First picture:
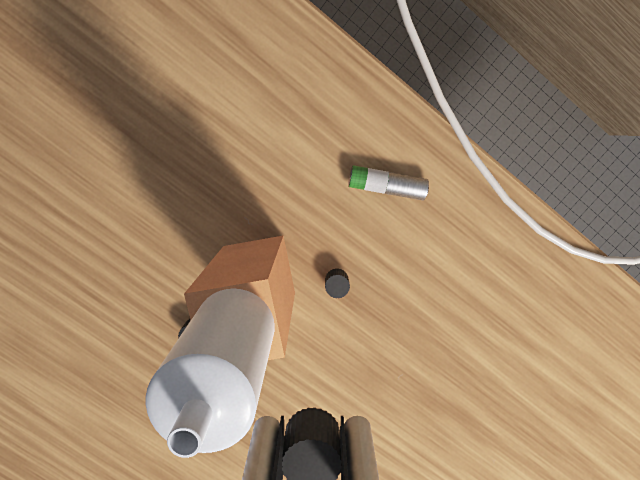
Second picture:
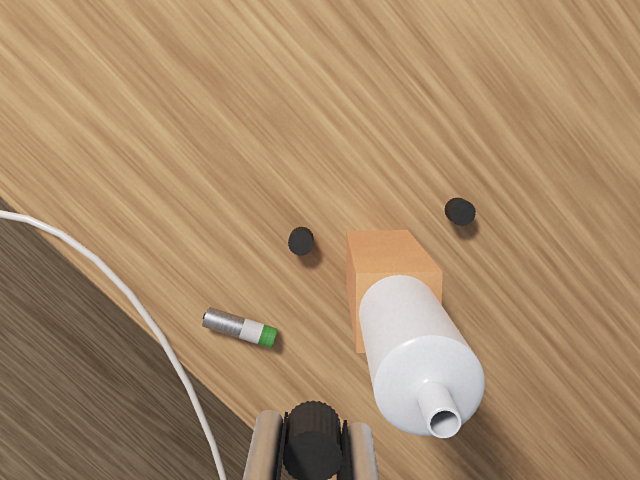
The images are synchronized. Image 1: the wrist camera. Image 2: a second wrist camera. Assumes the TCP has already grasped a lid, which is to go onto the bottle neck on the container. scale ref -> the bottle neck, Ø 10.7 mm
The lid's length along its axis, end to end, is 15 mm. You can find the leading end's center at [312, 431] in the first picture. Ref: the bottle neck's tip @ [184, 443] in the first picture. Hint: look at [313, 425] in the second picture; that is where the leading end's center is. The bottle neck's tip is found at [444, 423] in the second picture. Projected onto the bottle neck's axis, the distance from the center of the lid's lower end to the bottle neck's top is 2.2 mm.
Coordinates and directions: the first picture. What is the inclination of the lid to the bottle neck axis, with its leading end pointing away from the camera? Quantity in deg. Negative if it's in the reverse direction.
-1
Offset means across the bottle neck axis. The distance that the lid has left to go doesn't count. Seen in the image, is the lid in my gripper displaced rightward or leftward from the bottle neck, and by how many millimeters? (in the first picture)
Rightward, 37 mm
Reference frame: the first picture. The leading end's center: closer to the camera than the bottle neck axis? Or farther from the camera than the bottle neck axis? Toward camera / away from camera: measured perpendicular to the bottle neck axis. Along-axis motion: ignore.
Closer
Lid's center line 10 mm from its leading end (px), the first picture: [311, 452]
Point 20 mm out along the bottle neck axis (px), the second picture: [462, 466]
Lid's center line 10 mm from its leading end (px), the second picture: [312, 445]
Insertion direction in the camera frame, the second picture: [0.00, -0.23, 0.97]
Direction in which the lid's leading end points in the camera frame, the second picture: [-0.01, -0.22, 0.97]
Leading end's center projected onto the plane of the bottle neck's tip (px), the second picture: [313, 420]
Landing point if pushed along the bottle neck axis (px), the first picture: [312, 427]
